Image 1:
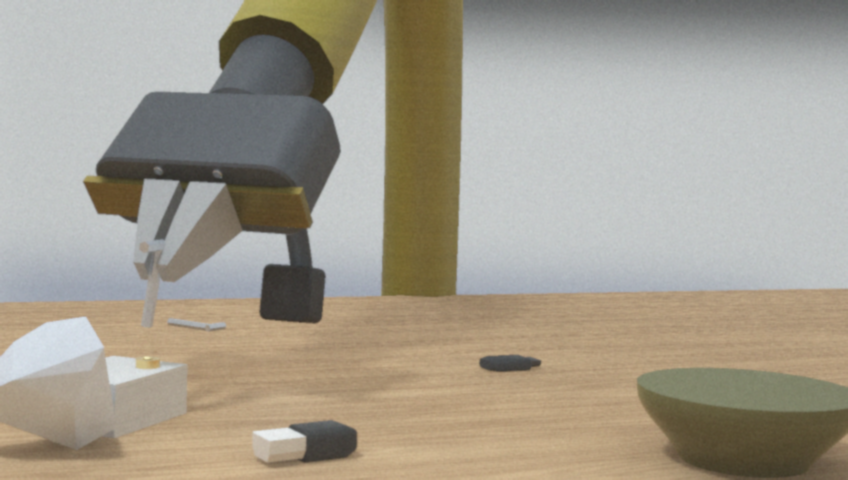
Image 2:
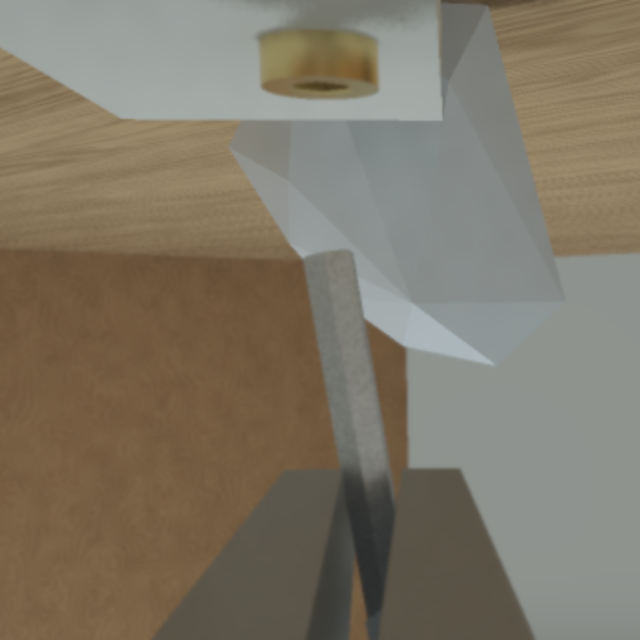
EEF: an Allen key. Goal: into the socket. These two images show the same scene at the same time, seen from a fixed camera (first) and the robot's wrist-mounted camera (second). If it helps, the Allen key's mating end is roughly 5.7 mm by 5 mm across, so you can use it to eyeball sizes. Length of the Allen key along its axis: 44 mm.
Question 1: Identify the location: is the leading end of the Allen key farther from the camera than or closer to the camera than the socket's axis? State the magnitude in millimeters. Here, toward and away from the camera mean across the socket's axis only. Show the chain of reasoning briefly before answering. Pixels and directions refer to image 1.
Image 1: tip at (146, 326), socket at (147, 358)
Image 2: tip at (327, 253), socket at (320, 88)
Let g be the gap along the axis, d the offset away from image 1's camera, and s the offset to the right in image 1
s ≈ -0.9 mm
In image 1 it looks 15.9 mm out along the axis: 0.98 g + 0.17 d = 15.9
In image 2 it looks 0.3 mm across the axis (right is positive): -0.64 d + 0.77 s = 0.3
Solving: g = 16.5 mm, d = -1.6 mm
Answer: 1.6 mm closer
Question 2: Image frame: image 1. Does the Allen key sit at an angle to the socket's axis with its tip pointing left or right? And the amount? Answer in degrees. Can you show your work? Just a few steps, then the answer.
Tip at (146, 326)
30 mm back along its center line: (155, 267)
If it were straight, that would be at (147, 266)
The difference has a component of 8.1 px right
At about 2.08 px/mm, that's 8.1 / 2.08 = 3.9 mm
Its tail end leans asin(3.9 / 30) = 7° that way, so its tip points left
Answer: 7° left
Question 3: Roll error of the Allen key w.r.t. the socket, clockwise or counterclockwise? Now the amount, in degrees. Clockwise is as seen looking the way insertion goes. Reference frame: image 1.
3° counterclockwise
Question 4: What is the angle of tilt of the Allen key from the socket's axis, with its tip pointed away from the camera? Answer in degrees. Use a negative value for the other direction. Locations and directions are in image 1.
4
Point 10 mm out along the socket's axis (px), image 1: (148, 338)
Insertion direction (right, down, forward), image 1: [-0.04, 1.00, 0.07]
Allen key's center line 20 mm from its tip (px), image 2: (360, 438)
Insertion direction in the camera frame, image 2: [0.00, -0.99, -0.15]
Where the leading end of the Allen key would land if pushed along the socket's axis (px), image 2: (323, 92)
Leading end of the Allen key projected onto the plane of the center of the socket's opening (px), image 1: (146, 359)
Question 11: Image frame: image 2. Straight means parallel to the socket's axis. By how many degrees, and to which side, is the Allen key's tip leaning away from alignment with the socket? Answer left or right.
9 degrees, left
